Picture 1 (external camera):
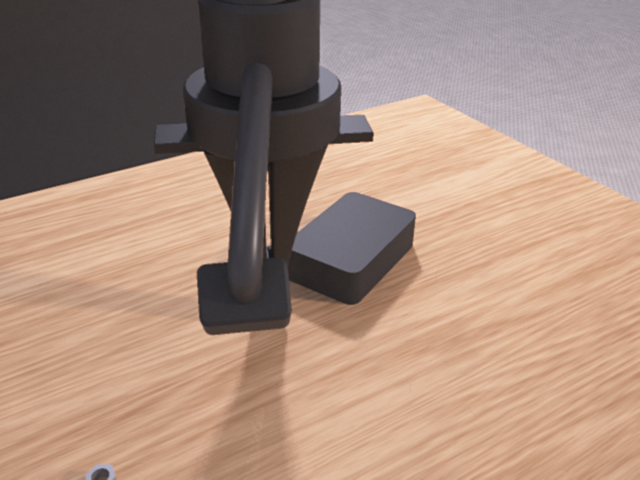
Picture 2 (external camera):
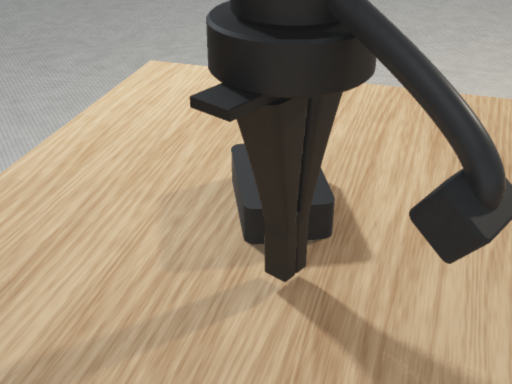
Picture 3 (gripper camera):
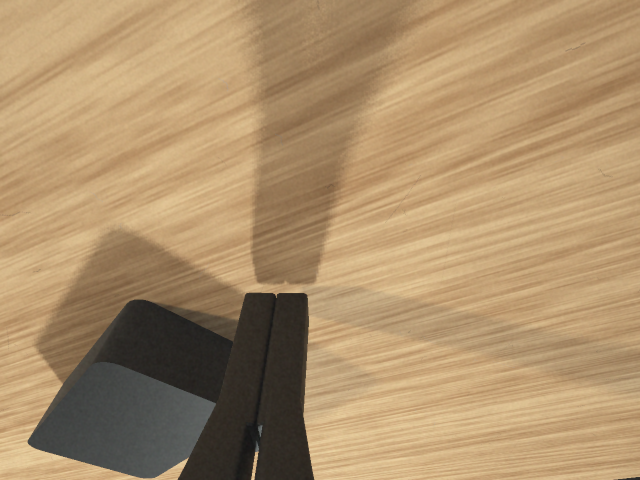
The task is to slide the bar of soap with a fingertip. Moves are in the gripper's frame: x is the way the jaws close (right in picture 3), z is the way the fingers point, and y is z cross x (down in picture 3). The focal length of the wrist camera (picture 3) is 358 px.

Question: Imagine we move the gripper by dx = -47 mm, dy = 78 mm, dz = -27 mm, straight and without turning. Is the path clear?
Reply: No

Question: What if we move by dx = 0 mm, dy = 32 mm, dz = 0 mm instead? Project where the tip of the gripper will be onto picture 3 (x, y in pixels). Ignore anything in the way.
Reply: (284, 361)

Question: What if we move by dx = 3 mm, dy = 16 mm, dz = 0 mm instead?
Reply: (291, 337)

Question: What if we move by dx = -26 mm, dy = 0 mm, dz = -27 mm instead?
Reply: (178, 379)
